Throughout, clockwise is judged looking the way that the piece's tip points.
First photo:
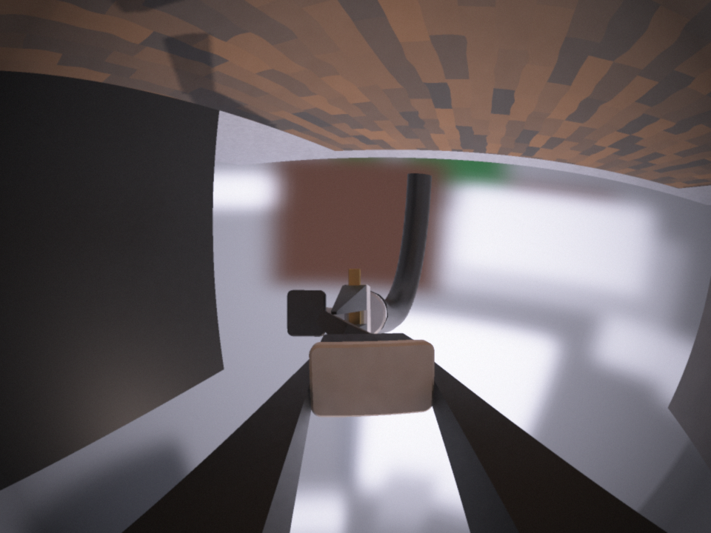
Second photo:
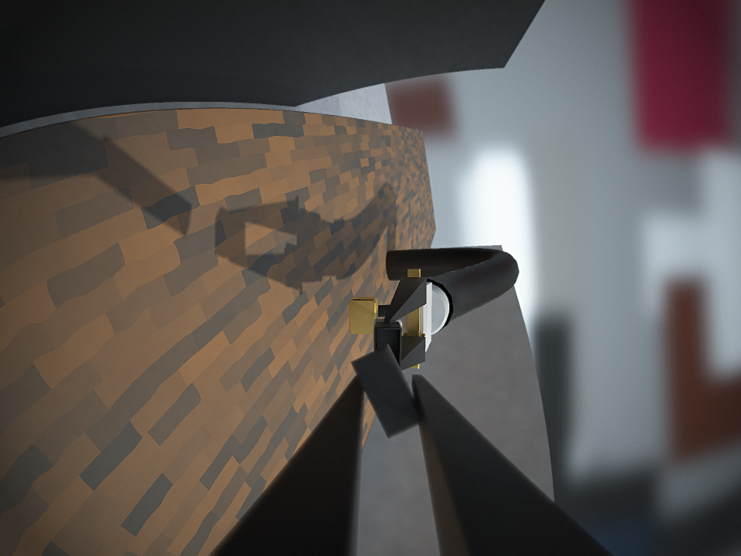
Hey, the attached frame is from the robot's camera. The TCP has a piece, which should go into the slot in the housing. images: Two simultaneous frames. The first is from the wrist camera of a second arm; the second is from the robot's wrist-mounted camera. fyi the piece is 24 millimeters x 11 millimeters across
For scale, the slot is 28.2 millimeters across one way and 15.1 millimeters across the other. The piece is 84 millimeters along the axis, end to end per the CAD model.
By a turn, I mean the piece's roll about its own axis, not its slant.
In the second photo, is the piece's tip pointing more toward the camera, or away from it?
away
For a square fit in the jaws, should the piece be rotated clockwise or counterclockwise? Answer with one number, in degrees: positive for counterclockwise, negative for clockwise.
-26
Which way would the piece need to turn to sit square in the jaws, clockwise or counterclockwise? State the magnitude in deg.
clockwise, 26°
